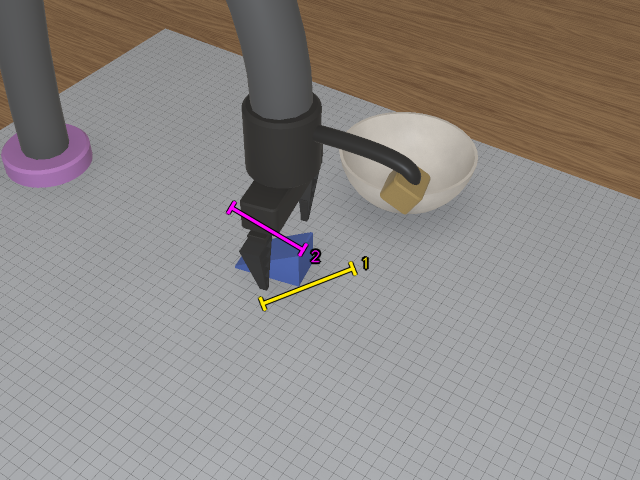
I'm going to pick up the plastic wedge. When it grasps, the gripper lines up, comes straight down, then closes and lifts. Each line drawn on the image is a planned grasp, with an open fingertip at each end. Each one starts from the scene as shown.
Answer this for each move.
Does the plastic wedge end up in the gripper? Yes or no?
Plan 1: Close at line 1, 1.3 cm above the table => No
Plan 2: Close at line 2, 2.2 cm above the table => No
